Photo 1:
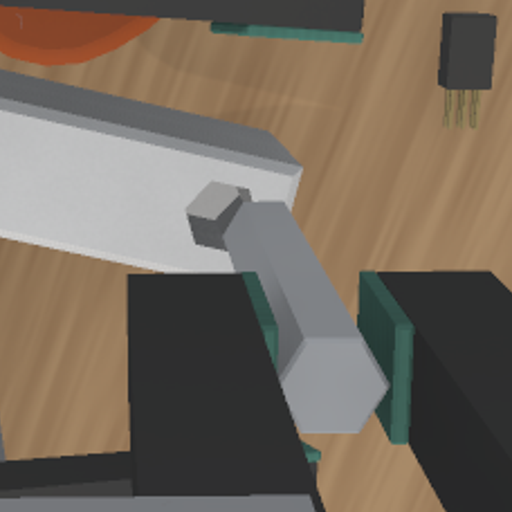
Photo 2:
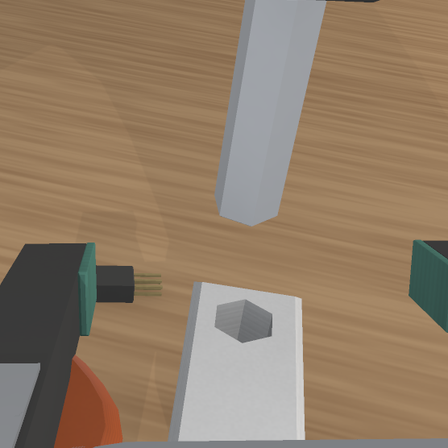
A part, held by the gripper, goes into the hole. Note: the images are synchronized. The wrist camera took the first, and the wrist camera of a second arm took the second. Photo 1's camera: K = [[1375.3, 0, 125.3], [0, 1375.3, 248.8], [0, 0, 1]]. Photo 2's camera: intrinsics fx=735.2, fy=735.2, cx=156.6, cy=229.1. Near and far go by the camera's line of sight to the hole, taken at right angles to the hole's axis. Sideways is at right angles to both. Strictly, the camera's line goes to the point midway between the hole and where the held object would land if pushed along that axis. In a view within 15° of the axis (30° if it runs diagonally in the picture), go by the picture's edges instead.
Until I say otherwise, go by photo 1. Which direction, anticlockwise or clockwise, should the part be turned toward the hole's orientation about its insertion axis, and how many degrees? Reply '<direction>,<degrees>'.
clockwise,14
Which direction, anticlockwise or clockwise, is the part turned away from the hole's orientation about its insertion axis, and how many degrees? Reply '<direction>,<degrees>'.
anticlockwise,14
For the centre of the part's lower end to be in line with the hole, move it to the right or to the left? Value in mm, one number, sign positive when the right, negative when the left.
-4
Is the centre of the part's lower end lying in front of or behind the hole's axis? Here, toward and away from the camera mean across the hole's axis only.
In front
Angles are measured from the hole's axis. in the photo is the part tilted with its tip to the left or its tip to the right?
right
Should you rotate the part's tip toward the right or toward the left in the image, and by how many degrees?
Toward the left, 2°
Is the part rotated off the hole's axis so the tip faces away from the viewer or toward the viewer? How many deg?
Away, 2°
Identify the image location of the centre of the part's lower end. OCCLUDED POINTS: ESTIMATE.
[262, 235]
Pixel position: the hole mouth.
[222, 216]
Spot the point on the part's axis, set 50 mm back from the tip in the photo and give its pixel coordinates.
[310, 338]
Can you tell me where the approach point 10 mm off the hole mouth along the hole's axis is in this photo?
[230, 231]
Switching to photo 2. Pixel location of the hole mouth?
[243, 320]
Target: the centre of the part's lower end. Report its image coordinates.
[245, 207]
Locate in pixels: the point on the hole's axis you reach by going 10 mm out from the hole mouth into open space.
[251, 281]
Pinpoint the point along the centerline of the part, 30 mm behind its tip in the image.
[274, 53]
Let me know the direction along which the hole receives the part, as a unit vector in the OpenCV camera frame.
[-0.08, 0.81, 0.58]
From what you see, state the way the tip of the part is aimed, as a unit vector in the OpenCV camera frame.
[-0.08, 0.78, 0.63]
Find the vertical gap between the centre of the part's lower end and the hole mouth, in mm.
25 mm
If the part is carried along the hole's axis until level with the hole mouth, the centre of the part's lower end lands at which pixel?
[225, 311]
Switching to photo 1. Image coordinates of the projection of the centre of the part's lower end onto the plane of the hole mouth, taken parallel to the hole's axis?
[238, 198]
